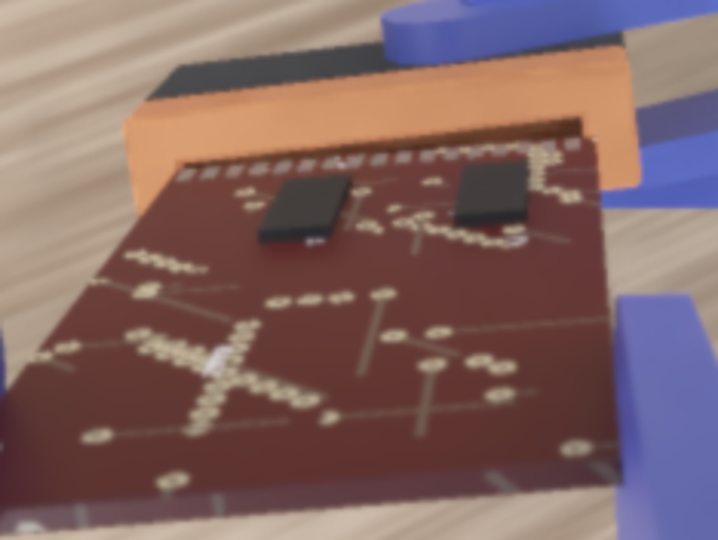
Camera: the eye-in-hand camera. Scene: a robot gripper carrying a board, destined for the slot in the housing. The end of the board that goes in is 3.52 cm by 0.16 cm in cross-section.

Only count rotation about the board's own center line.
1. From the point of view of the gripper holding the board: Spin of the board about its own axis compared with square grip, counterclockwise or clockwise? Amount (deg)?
counterclockwise, 4.7°

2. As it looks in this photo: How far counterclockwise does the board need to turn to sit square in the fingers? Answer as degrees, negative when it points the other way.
-4.7

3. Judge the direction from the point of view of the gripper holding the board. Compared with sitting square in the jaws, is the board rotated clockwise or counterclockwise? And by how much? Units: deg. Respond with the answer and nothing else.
counterclockwise, 4.7°
